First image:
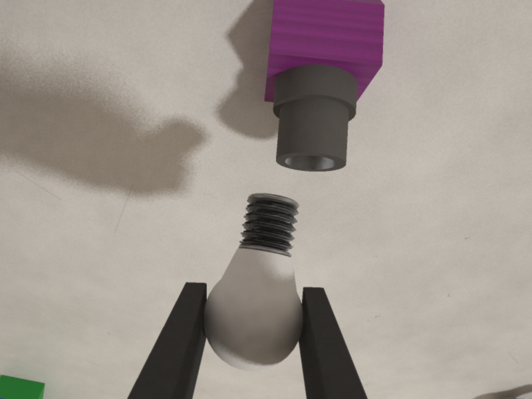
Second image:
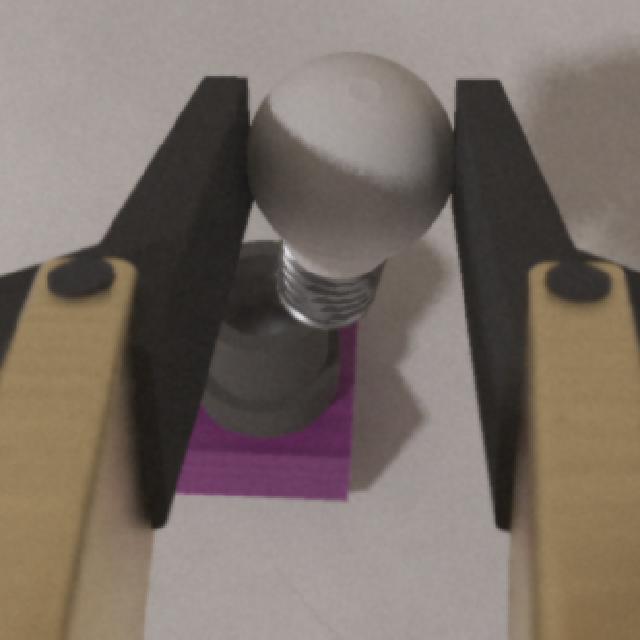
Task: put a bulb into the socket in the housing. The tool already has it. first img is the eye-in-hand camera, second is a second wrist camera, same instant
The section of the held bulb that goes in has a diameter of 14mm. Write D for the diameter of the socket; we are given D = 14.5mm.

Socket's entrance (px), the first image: (310, 162)
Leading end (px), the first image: (273, 200)
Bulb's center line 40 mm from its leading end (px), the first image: (245, 363)
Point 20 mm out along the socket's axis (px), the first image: (305, 233)
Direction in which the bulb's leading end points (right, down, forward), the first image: [0.17, -0.96, 0.23]
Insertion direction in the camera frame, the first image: [0.08, -0.98, 0.16]
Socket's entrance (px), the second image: (262, 293)
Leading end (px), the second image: (326, 285)
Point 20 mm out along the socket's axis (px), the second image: (256, 211)
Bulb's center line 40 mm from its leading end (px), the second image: (363, 97)
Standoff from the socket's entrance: 13 mm
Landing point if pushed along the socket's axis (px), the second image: (325, 334)
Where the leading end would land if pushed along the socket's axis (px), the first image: (277, 153)

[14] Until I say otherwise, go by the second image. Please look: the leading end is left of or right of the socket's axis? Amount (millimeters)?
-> Right, 9 mm

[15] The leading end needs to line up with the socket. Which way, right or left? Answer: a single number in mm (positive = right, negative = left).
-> -9

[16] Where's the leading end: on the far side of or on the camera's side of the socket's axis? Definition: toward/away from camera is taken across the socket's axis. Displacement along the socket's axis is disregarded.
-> Camera's side

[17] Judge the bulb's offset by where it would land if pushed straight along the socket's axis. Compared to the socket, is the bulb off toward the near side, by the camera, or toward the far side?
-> Toward the near side, 8 mm.

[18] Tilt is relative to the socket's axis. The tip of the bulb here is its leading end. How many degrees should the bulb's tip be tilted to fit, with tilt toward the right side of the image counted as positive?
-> 5°

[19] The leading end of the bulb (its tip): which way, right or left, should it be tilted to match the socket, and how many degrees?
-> Right, 5°

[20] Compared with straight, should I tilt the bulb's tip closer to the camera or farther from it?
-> Closer to the camera.

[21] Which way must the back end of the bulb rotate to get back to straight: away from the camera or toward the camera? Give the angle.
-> Away from the camera, 4°
